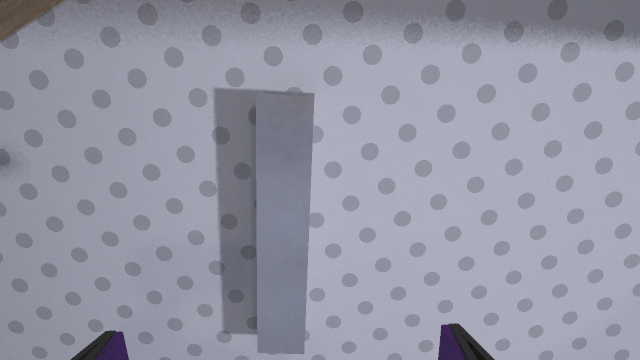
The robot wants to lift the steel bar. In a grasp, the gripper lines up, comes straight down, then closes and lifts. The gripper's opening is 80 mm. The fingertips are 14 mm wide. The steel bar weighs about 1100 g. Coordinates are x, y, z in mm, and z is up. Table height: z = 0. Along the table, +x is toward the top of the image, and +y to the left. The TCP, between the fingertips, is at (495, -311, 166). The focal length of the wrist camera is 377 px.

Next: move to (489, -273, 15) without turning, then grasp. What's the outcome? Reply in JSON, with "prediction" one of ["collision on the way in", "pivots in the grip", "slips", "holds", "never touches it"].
{"prediction": "collision on the way in"}

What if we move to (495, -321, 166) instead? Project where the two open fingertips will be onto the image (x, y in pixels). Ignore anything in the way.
(169, 352) and (478, 345)

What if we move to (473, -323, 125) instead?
(222, 320) and (432, 315)

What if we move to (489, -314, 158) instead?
(158, 351) and (441, 345)

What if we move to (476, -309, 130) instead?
(177, 322) and (397, 317)

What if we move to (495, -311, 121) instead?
(185, 263) and (401, 259)
